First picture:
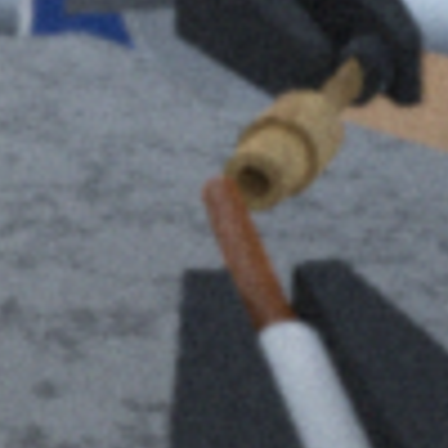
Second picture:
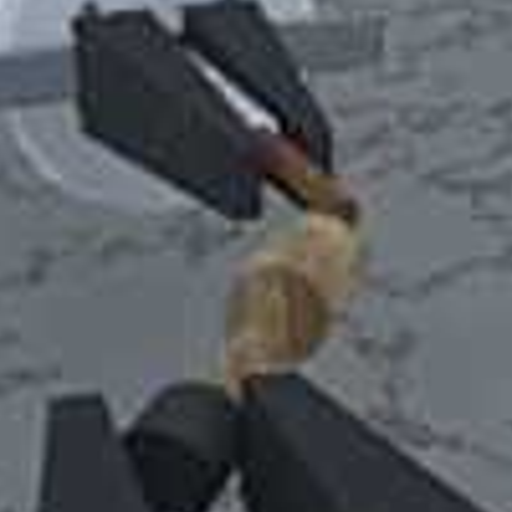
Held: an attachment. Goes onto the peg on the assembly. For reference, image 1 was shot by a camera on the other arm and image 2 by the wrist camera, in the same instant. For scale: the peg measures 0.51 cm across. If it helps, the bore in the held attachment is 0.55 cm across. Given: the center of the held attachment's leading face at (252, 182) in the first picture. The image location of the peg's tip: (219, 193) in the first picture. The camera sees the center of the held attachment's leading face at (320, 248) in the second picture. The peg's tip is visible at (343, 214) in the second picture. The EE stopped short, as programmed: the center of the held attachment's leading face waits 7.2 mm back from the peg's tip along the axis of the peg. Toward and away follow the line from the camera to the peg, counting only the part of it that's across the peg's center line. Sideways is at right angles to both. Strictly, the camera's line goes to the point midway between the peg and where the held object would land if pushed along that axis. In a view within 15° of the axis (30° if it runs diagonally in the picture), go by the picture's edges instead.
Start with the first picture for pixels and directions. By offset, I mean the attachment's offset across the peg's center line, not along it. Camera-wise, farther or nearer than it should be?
Farther
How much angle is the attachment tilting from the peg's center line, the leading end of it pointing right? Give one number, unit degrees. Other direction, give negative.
-29
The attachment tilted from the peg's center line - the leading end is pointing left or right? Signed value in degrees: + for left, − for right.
29
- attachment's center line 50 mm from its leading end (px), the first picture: (349, 83)
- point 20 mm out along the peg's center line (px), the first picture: (200, 144)
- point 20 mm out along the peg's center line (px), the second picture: (394, 261)
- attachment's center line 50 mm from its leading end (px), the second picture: (206, 416)
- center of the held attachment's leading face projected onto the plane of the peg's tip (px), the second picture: (305, 231)
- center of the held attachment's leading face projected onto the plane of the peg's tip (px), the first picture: (261, 201)
